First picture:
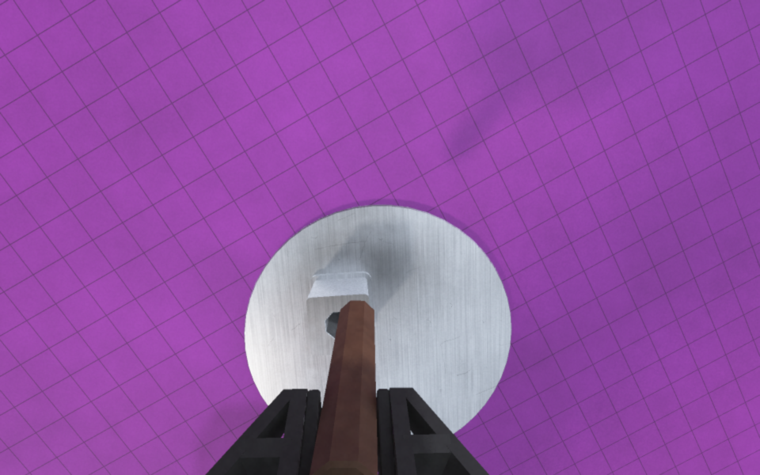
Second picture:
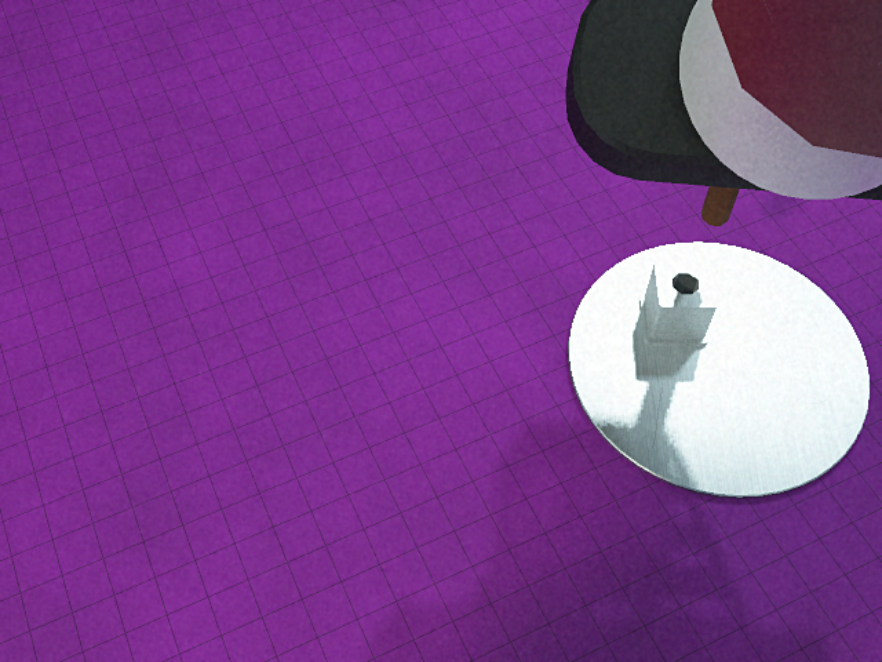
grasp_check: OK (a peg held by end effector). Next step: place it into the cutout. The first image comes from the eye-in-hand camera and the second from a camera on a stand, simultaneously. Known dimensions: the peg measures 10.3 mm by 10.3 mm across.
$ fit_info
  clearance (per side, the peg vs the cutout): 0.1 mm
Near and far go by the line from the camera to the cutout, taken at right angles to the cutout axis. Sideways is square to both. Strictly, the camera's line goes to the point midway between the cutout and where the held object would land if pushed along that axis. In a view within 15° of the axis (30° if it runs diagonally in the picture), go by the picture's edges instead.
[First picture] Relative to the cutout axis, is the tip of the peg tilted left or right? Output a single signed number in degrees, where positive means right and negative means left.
2
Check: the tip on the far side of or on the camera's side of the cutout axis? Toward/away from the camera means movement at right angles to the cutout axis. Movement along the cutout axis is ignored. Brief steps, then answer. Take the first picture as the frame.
The first picture: tip at [357, 315], cutout at [339, 325]
The second picture: tip at [714, 216], cutout at [685, 283]
Let g be the gap along the axis, d the offset away from the first picture's camera, and s the offset to the right in the first picture
s ≈ 5.8 mm
In the first picture it looks -3.5 mm out along the axis: 0.39 g + 0.92 d - 0.05 s = -3.5
In the second picture it looks 28.8 mm out along the axis: 0.62 g - 0.76 d + 0.19 s = 28.8
Solving: g = 26.6 mm, d = -14.8 mm
=> camera's side
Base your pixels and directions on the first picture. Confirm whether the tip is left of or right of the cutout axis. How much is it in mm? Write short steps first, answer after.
Tip at [357, 315], cutout at [339, 325]
Gap along the axis ≈ 26.5 mm
Pushed straight in, it lands at [357, 289]
Its miss has a component of 15.3 px right
Scale that way ≈ 2.62 px/mm
Offset = 15.3 / 2.62 = 5.8 mm
=> 5.8 mm right
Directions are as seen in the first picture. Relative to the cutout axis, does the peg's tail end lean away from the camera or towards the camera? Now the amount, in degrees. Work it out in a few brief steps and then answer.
Tip at [357, 315]
50 mm back along its center line: [346, 447]
If it were straight, that would be at [357, 425]
The difference has a component of 24.1 px away from the camera
At about 5.26 px/mm, that's 24.1 / 5.26 = 4.6 mm
Its tail end leans asin(4.6 / 50) = 5° that way, so its tip points towards the camera
=> 5° away
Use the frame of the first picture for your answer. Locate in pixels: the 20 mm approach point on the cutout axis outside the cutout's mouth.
[336, 349]
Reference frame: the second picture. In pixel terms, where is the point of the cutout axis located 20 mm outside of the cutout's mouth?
[695, 253]
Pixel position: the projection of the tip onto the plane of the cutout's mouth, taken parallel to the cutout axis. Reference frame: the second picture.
[700, 256]
